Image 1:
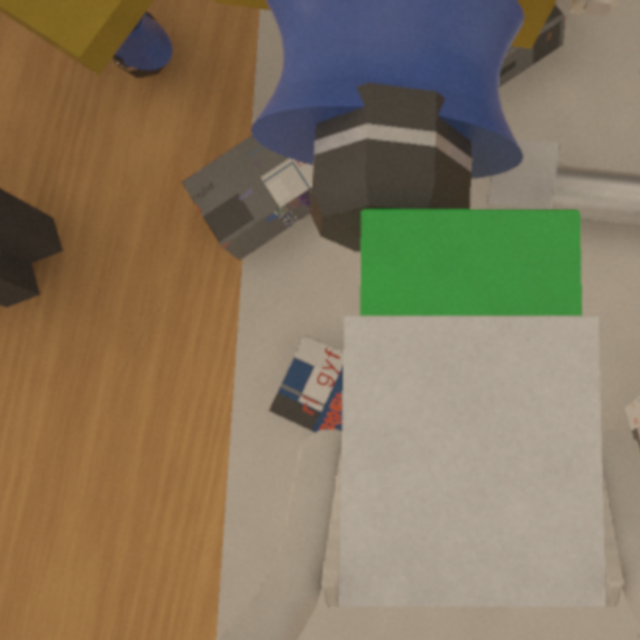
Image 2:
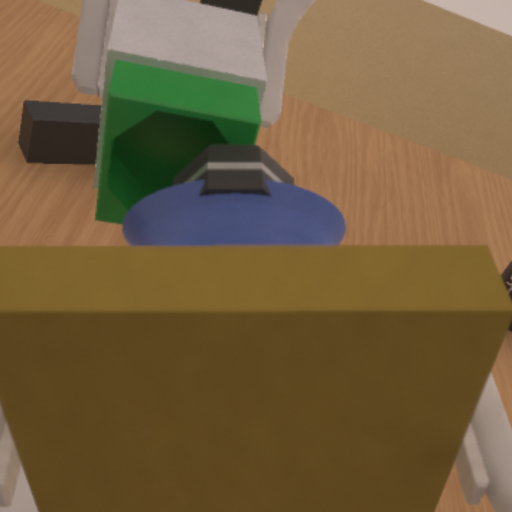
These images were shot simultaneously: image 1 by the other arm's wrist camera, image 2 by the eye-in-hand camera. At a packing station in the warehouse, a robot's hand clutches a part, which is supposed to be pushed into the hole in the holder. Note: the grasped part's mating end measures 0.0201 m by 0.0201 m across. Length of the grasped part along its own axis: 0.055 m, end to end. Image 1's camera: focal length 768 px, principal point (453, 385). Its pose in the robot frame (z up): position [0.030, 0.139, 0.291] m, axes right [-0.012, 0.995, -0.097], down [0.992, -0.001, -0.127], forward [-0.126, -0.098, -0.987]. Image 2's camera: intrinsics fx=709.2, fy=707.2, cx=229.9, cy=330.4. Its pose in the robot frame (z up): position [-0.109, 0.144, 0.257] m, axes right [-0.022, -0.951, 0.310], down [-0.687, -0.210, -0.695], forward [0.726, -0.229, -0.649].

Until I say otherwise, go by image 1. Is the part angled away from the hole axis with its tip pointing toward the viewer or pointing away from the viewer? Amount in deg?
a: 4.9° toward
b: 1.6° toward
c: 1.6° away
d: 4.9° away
b
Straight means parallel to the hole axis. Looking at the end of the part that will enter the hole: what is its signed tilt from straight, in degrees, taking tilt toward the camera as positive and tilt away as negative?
1.6°
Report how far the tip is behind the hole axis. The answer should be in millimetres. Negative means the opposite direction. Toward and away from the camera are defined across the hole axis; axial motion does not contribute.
0
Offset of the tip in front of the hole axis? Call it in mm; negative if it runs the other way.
0
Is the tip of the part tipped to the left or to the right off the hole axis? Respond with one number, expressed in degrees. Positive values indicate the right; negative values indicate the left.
-1.1
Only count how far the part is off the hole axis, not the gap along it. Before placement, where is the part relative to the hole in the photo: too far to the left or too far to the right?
It's too far to the left.
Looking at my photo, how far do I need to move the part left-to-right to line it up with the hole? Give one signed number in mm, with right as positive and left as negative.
+10 mm
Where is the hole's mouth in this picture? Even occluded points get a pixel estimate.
(468, 242)
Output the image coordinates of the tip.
(388, 233)
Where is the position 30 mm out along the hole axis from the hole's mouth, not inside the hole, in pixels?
(468, 28)
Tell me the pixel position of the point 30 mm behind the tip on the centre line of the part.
(395, 24)
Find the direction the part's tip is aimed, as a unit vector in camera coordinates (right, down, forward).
[-0.02, 0.99, -0.16]
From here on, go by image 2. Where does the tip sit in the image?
(233, 188)
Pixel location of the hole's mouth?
(173, 174)
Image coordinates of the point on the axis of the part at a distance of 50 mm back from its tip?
(238, 415)
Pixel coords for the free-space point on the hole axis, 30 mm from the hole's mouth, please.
(168, 286)
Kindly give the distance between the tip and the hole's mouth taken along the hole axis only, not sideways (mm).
1 mm
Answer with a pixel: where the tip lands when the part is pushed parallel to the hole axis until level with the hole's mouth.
(233, 184)
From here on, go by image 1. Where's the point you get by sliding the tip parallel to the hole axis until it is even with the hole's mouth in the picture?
(388, 242)
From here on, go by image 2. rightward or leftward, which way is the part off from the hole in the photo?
rightward
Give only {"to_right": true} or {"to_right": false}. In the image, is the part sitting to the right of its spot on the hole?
{"to_right": true}
